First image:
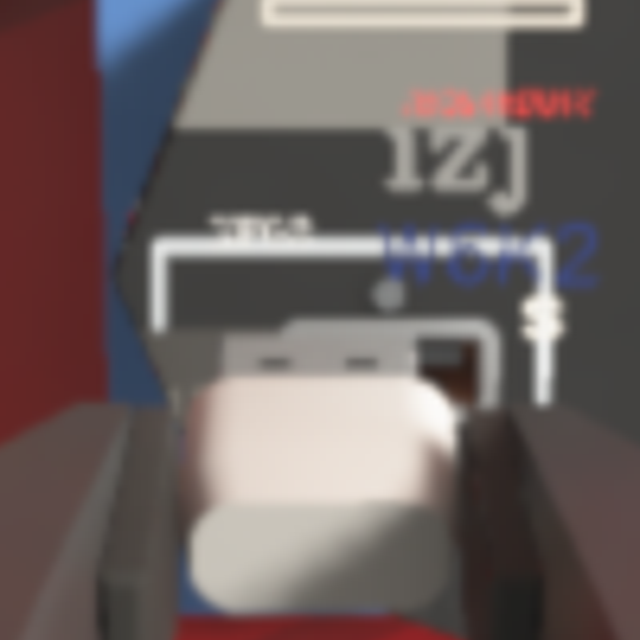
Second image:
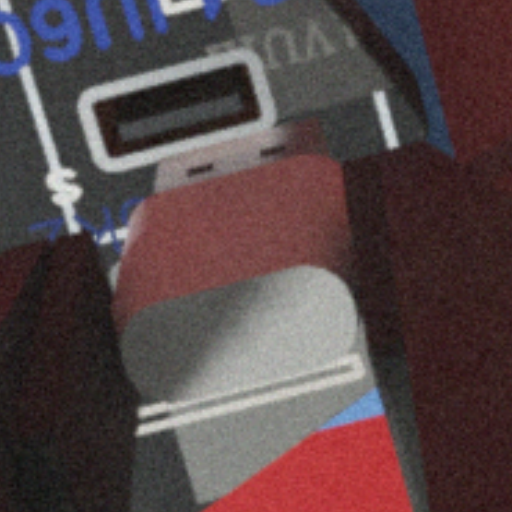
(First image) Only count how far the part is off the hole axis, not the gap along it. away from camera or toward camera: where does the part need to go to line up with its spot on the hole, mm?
away from camera, 2.8 mm

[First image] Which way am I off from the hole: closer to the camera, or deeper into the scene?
Closer to the camera.

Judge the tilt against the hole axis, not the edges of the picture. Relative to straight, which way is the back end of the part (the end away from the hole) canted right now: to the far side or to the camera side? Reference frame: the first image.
Far side

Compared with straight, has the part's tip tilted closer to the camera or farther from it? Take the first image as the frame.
Closer to the camera.

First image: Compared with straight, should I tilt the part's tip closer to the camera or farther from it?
Farther from the camera.

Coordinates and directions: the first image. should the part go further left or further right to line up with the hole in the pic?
further right

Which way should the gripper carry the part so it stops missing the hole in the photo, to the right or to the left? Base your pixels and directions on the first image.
It should carry it to the right.
